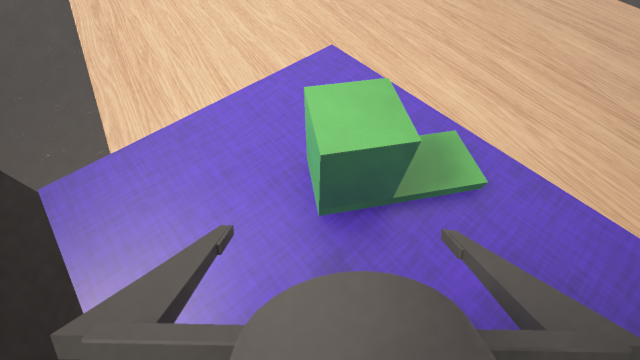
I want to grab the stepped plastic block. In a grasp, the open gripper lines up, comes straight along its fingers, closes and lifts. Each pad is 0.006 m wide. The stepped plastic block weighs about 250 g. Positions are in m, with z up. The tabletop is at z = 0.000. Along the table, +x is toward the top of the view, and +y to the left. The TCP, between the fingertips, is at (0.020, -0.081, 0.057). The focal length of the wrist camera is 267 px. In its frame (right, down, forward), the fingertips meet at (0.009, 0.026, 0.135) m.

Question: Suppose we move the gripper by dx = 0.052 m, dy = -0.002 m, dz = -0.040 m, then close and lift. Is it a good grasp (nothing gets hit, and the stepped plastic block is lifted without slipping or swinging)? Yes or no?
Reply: Yes

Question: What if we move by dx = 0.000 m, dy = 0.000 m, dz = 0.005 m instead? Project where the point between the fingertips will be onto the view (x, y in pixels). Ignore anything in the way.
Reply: (338, 228)

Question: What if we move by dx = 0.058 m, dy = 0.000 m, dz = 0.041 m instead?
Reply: (339, 90)

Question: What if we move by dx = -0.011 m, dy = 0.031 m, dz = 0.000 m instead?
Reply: (274, 253)

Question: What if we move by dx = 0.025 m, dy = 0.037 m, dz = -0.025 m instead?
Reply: (275, 208)
